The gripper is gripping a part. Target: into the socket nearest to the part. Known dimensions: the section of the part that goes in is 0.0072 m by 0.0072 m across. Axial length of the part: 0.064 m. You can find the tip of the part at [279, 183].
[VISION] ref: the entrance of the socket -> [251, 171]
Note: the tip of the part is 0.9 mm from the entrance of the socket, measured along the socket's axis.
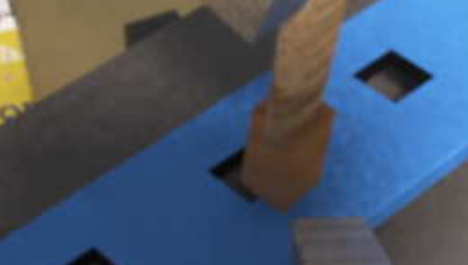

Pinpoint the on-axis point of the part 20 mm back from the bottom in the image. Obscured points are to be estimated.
[300, 79]
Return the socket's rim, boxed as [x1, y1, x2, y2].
[207, 140, 296, 204]
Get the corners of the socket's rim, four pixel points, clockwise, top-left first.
[207, 171], [252, 140], [296, 172], [250, 204]
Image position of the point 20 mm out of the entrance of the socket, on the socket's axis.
[252, 53]
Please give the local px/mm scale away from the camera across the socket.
5.5
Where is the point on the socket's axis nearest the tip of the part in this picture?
[251, 166]
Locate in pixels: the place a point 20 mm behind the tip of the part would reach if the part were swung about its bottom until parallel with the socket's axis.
[282, 64]
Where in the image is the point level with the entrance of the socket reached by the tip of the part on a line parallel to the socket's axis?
[279, 188]
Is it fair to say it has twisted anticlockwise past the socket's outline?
Yes
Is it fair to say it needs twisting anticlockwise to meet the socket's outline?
No
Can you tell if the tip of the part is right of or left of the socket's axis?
right
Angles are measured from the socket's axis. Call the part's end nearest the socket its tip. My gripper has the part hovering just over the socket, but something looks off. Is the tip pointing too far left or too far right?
Too far left.
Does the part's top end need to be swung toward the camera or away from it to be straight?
The top end needs to be swung away from the camera.
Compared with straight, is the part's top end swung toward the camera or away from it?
The top end is swung toward the camera.
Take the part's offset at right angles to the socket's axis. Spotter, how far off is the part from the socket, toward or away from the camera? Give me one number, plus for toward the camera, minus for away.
+3.0 mm
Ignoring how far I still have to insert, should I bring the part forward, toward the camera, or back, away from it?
I should bring it back.
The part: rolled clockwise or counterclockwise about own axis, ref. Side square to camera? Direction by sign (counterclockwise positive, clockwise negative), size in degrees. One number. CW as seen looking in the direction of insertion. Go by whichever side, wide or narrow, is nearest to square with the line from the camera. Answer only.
-31.9
